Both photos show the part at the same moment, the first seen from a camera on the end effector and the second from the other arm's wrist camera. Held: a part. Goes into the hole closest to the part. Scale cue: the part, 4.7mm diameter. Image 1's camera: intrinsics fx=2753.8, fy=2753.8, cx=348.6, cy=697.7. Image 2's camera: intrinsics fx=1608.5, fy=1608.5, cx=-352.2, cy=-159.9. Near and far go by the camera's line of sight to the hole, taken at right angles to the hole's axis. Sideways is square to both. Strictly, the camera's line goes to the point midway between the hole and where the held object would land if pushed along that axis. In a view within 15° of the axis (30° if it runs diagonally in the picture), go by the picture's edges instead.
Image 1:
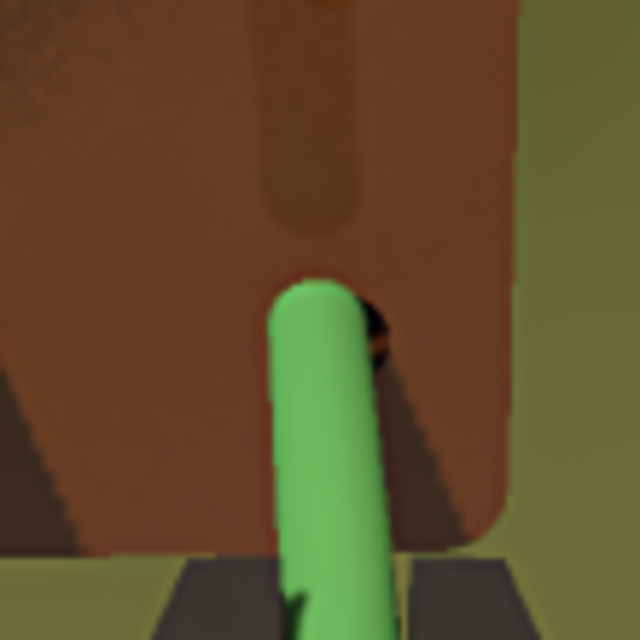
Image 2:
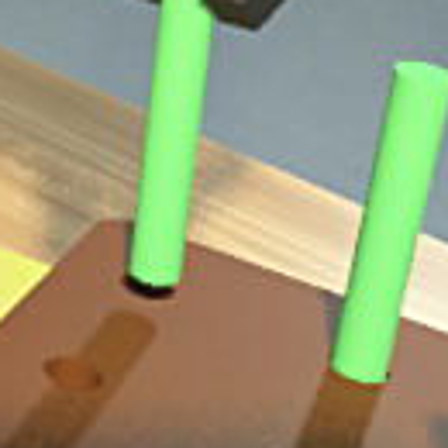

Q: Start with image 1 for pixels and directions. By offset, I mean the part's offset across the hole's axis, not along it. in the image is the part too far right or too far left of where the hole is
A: too far left
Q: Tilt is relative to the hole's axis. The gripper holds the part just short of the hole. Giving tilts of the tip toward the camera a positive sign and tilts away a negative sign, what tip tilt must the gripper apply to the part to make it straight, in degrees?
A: +2°
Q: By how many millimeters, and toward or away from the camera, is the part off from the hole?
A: 2.3 mm toward the camera.
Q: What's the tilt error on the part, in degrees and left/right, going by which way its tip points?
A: 3° left
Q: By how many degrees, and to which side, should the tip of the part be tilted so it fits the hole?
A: 3° to the right
